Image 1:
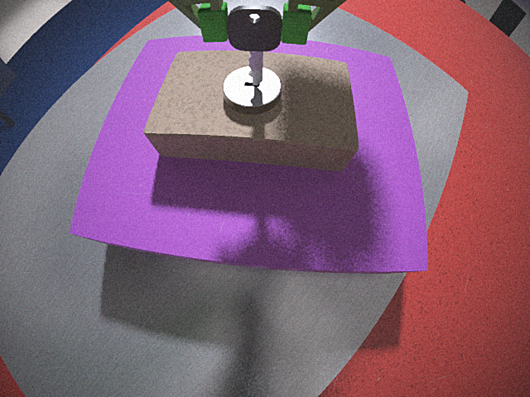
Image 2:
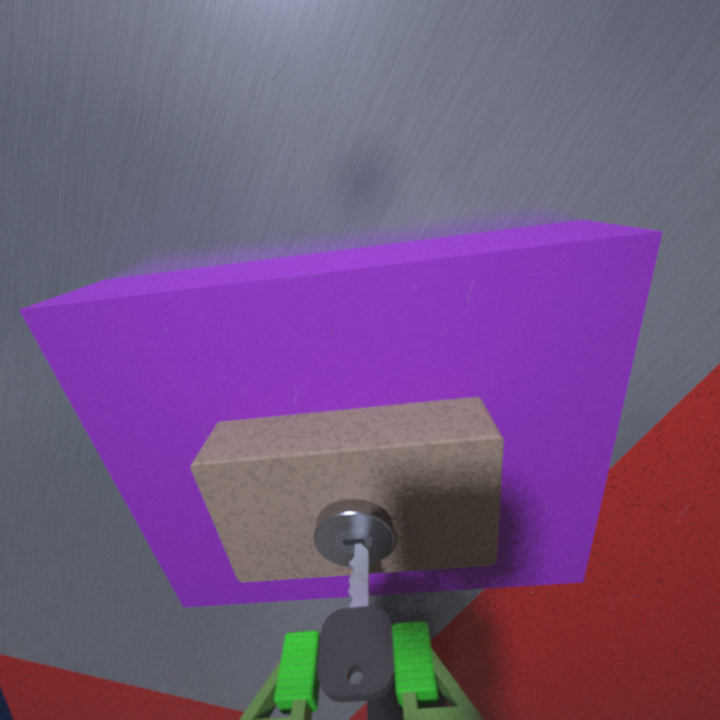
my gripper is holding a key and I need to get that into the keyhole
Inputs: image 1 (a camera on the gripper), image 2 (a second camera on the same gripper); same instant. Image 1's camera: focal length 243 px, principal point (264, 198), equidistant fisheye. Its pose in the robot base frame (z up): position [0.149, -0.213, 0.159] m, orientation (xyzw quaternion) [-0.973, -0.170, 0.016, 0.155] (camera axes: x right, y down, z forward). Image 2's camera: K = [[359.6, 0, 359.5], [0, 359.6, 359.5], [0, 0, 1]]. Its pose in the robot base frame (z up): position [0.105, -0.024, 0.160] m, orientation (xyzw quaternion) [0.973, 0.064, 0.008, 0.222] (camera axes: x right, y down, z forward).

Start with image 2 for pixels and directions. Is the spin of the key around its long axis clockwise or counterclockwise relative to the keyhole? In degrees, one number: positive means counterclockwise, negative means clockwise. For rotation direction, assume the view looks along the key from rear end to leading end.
2.4

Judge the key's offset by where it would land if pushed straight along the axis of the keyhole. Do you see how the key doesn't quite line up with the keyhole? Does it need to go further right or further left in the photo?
It needs to go further left.

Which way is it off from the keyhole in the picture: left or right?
Right

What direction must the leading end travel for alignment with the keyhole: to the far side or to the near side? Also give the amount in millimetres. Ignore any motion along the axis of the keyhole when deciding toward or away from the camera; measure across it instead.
near side, 0.4 mm
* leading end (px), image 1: (255, 83)
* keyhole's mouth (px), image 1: (252, 84)
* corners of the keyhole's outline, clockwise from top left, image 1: (244, 81), (260, 82), (259, 87), (243, 86)
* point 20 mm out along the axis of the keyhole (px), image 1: (251, 52)
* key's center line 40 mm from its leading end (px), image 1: (254, 9)
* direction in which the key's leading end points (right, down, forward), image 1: [-0.02, 0.31, 0.95]
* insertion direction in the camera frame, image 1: [-0.02, 0.31, 0.95]
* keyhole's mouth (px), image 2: (353, 541)
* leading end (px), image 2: (358, 546)
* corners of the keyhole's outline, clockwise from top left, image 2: (342, 539), (363, 538), (364, 543), (343, 545)
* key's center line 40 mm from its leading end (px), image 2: (356, 691)
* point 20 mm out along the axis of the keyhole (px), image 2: (351, 601)
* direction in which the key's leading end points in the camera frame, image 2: [0.01, -0.43, 0.90]
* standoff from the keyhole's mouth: 1.3 mm
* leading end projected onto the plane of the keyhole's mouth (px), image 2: (358, 542)
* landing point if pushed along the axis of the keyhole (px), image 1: (255, 85)
